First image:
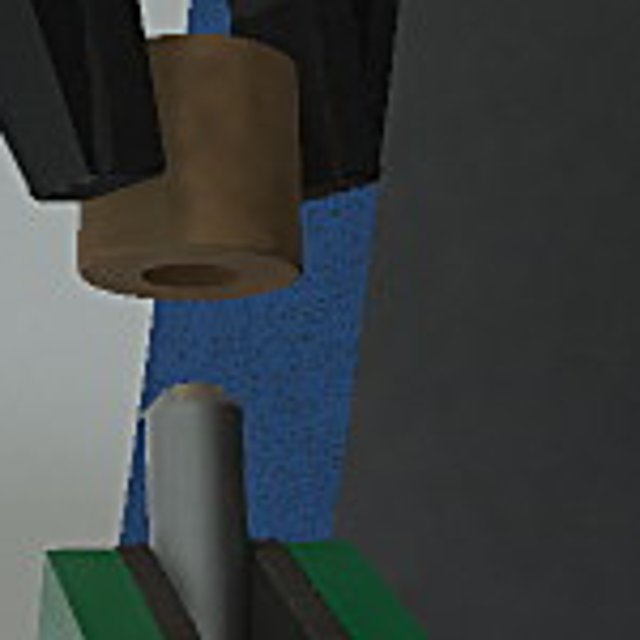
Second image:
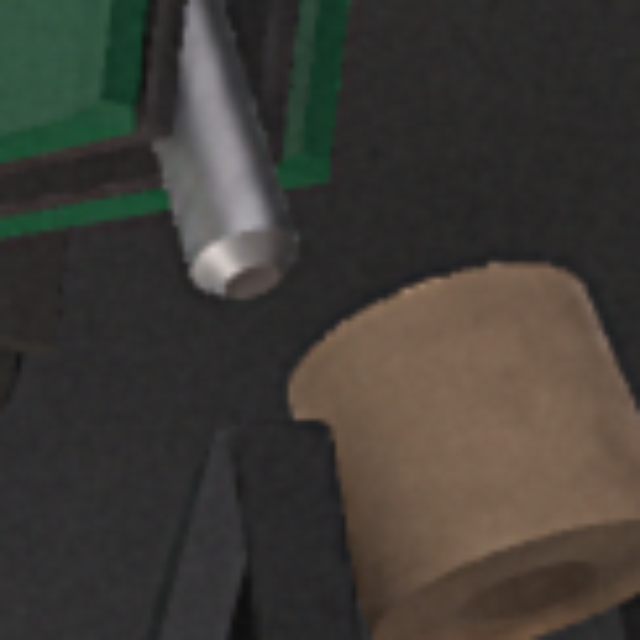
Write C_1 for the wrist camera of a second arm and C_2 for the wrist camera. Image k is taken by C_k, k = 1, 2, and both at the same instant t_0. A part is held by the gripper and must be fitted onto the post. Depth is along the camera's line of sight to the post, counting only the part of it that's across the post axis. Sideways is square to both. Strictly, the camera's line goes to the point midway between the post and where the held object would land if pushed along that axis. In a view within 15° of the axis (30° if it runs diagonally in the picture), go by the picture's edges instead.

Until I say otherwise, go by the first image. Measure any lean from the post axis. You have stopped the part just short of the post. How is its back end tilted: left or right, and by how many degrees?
Right, 4°
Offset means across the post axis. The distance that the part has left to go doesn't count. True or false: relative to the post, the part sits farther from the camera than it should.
True
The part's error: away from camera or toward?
Away from the camera.
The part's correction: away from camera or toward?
Toward the camera.
